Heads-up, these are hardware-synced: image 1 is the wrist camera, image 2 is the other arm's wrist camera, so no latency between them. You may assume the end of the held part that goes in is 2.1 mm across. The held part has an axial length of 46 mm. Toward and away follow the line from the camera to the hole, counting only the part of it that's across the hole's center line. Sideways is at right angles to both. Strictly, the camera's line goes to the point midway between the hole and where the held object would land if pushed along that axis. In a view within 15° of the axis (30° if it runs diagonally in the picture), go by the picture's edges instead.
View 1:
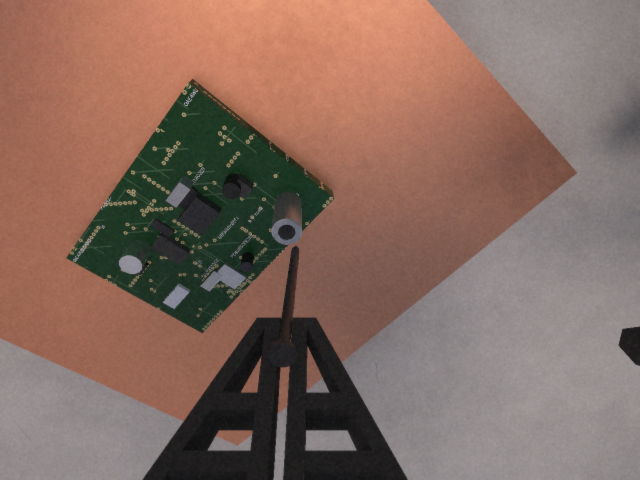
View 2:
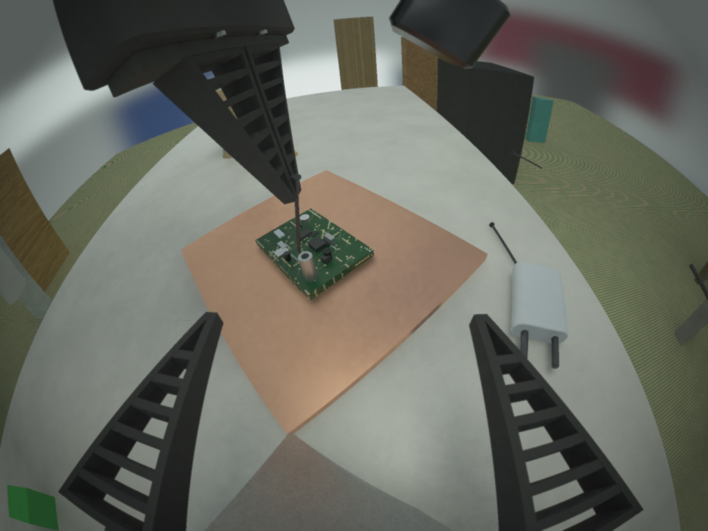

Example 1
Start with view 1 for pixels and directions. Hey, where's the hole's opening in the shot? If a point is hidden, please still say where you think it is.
(286, 232)
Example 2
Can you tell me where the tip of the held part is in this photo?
(296, 245)
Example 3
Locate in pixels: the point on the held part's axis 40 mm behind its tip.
(285, 332)
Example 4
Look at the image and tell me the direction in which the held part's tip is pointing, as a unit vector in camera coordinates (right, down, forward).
[0.00, -0.36, 0.93]
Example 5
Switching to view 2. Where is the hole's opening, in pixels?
(305, 255)
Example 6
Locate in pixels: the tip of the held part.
(299, 254)
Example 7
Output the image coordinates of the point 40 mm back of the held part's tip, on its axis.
(296, 188)
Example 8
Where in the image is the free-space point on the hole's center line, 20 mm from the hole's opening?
(296, 227)
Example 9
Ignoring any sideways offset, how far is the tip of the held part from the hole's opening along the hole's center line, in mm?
3.7 mm
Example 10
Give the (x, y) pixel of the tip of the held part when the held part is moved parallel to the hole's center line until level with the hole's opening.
(300, 259)
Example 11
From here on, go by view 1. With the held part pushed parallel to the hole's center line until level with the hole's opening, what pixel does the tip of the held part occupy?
(296, 238)
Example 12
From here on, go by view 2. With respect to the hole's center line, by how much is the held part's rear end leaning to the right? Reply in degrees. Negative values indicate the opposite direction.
10
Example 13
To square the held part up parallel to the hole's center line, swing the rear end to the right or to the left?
Left
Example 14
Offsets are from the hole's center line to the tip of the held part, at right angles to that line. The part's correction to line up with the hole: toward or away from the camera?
Away
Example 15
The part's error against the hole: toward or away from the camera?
Toward
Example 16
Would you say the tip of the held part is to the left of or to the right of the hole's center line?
Left
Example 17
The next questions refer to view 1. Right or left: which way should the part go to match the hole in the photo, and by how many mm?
Left, 2.5 mm
